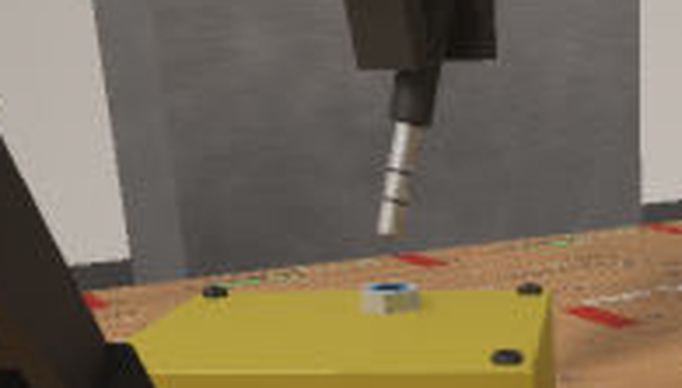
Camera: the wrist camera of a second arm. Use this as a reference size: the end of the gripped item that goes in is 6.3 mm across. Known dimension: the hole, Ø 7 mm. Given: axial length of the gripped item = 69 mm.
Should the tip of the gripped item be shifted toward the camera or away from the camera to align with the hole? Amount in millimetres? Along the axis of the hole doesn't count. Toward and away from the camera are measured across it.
Can't tell exactly from this view: probably between 37.0 mm toward and 20.0 mm toward. I'd look again from closer, or from another side.

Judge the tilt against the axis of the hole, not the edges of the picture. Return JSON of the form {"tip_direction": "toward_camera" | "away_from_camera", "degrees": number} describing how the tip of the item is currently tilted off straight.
{"tip_direction": "toward_camera", "degrees": 11}

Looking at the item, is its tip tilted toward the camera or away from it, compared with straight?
toward

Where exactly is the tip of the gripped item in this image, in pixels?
(388, 238)

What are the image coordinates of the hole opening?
(389, 287)

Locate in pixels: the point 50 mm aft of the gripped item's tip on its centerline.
(423, 43)

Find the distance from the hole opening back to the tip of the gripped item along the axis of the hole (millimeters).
6.9 mm

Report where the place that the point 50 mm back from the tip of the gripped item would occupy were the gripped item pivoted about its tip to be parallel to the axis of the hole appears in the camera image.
(373, 34)

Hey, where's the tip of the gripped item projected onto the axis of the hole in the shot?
(387, 258)

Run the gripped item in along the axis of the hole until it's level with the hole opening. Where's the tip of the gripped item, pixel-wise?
(390, 264)
